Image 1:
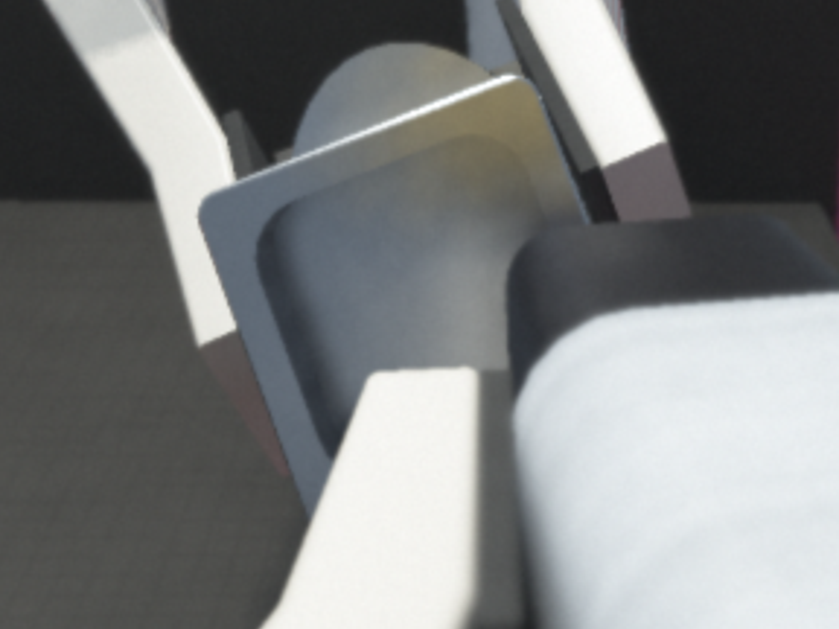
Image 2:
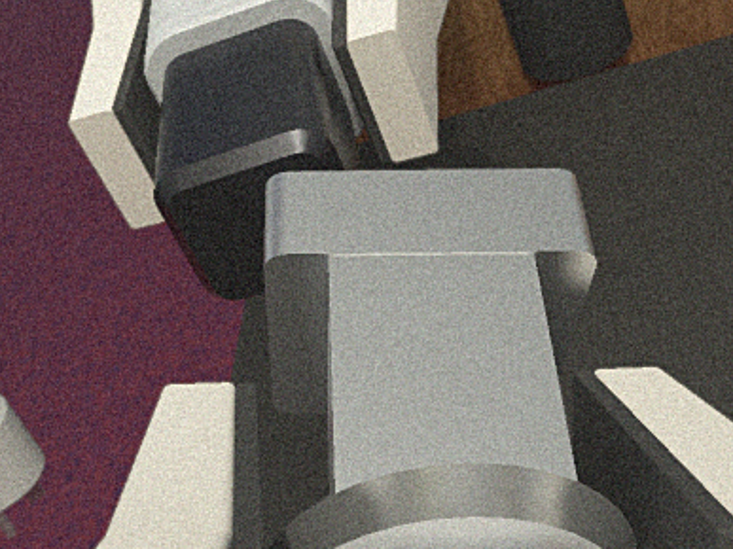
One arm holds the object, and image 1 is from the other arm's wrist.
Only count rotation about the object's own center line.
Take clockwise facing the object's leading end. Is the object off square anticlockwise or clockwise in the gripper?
clockwise

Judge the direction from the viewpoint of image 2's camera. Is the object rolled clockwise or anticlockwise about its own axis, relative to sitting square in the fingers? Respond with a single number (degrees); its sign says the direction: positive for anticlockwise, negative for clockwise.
+2
